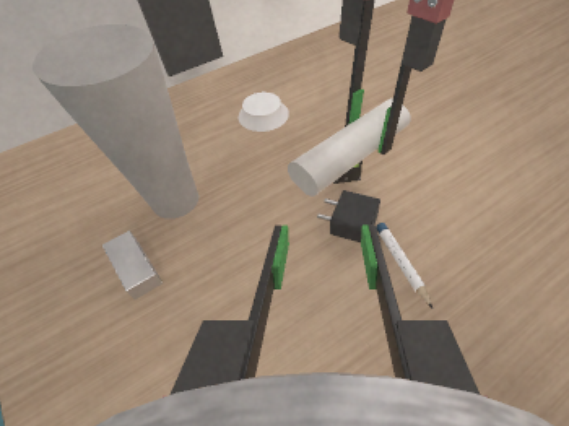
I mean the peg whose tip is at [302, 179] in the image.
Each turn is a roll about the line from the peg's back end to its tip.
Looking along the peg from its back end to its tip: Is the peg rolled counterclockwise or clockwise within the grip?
counterclockwise
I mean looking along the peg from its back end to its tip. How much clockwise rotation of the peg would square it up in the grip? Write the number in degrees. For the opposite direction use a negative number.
20
